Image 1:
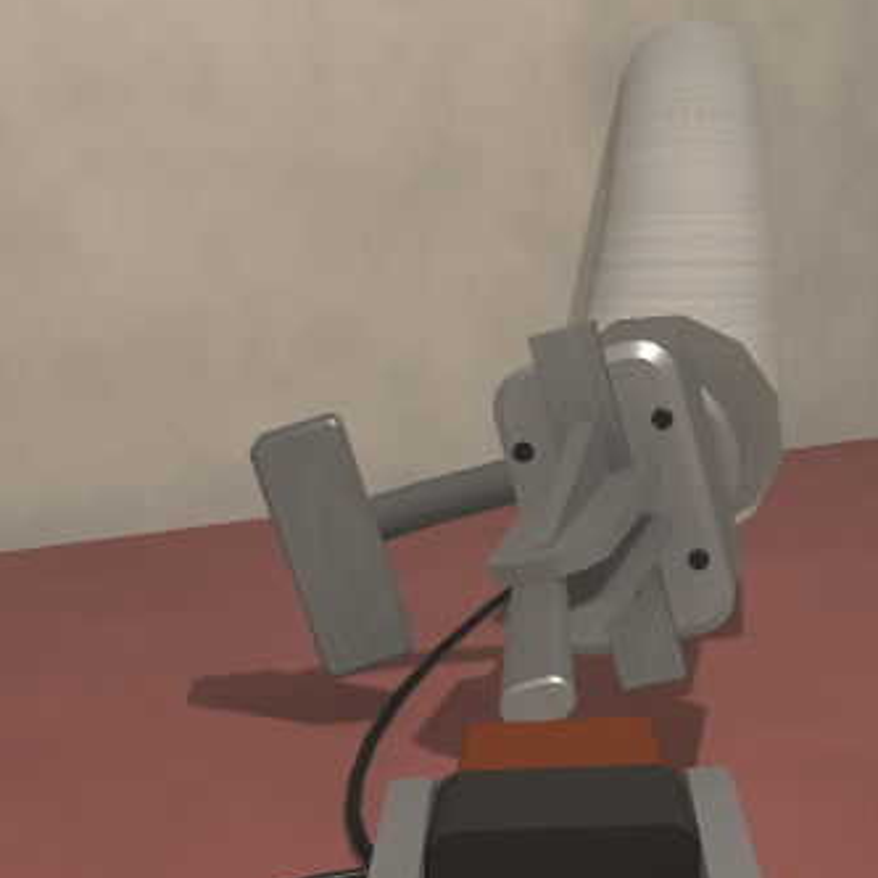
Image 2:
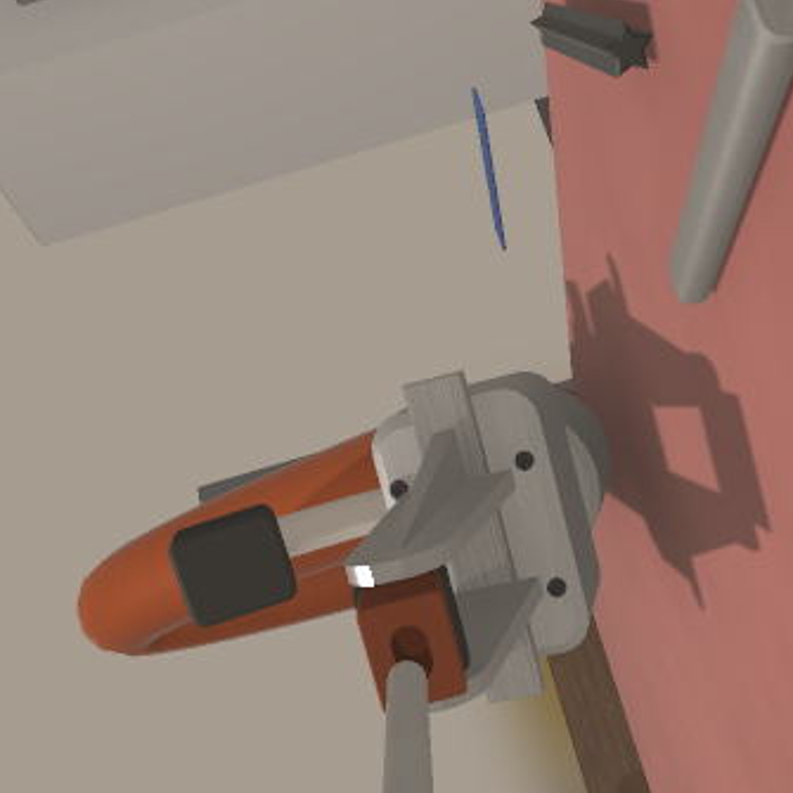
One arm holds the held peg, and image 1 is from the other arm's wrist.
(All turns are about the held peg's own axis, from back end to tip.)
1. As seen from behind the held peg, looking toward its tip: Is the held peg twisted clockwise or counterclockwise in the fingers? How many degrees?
0°
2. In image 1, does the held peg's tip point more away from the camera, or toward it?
toward
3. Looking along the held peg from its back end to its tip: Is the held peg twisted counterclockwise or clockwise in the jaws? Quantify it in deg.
0°
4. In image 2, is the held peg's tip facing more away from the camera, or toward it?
away
